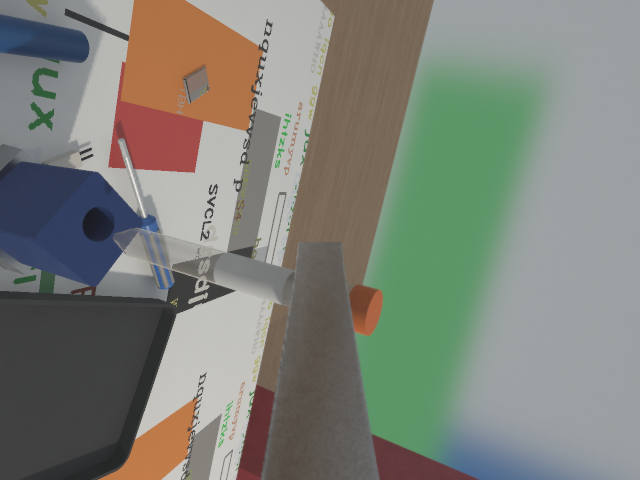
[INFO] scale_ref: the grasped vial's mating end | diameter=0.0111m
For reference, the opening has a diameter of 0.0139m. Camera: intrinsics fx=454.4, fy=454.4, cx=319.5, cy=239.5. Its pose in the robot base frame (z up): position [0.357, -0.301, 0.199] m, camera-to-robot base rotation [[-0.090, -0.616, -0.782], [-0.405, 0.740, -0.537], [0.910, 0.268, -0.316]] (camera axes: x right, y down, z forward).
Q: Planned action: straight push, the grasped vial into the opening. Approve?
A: Not yet. Swing the grasped vial's tail end 2.2 degrees up in the image and 2.6 degrees towards the camera, pivoting on its tip. Shift the grasped vial 3.3 mm up in the image. Then guide it straight in.
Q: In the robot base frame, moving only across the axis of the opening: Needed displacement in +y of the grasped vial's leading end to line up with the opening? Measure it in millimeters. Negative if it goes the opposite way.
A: -2.5
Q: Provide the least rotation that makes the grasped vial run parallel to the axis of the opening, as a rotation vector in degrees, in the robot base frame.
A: [1, 3, 0]
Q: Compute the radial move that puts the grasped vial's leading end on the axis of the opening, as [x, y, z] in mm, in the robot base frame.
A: [2.2, -2.5, -0.4]
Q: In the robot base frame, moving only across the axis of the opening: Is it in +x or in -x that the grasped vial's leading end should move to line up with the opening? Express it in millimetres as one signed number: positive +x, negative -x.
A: 2.2
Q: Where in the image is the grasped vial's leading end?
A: [115, 236]
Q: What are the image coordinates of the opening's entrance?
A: [99, 224]
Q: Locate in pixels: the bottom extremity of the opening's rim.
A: [94, 241]
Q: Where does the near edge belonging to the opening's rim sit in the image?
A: [83, 220]
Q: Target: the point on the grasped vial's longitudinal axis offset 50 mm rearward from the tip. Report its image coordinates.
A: [219, 267]
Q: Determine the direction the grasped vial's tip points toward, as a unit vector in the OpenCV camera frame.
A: [-0.88, -0.21, 0.42]
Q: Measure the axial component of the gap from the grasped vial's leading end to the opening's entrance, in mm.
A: 10.3 mm
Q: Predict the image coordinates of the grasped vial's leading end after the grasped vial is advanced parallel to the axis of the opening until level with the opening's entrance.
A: [98, 232]
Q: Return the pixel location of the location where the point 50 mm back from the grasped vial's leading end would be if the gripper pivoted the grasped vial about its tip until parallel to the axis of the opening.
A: [217, 260]
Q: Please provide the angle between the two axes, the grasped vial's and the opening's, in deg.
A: 3.5 degrees
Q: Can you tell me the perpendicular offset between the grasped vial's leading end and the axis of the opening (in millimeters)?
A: 3.4 mm
